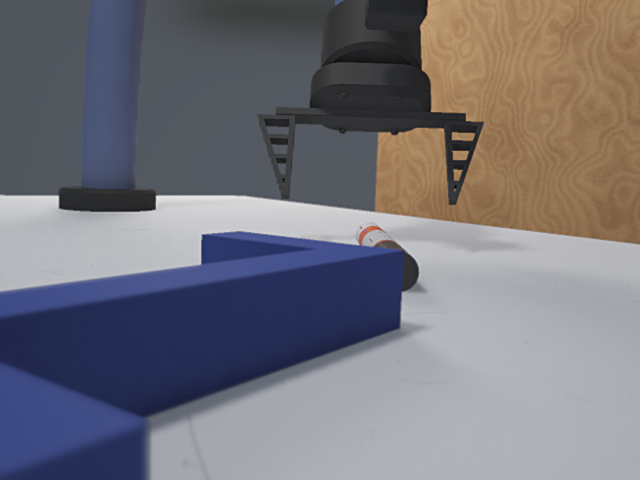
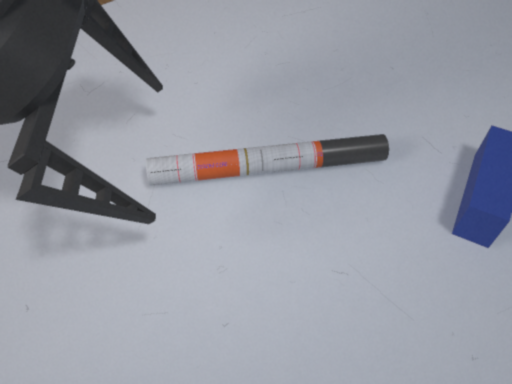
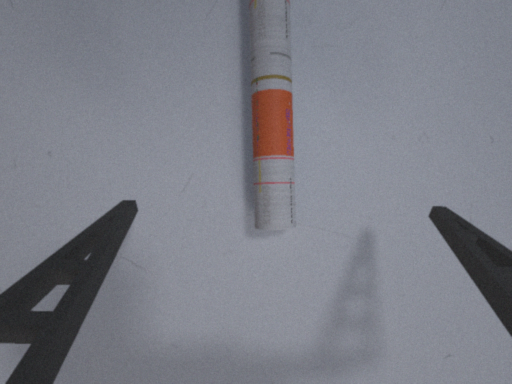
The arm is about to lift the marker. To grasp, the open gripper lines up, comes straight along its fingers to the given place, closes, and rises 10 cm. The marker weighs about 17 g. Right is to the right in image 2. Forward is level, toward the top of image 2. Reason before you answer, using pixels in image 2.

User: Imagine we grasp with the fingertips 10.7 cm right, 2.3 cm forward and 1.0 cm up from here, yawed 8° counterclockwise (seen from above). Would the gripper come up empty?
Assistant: Open fingertips: (325, 57) and (393, 163)
Their height above the table: 3.9 cm
Way in: clear.
Between the pads: nothing. They close 2.7 cm short of it.
Answer: Yes.
